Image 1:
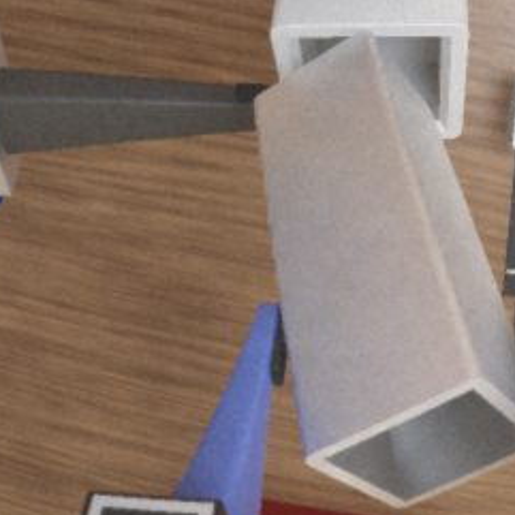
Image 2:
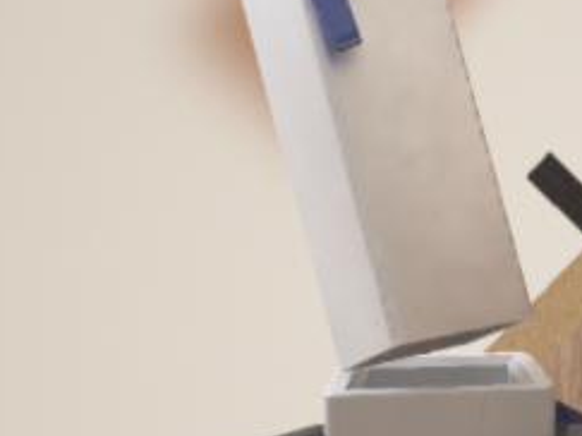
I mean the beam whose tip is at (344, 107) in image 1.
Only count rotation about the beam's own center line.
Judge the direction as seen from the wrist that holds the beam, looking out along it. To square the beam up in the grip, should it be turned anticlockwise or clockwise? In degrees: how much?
Clockwise, 29°

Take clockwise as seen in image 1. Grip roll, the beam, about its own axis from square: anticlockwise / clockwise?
Anticlockwise

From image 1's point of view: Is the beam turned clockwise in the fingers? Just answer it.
No
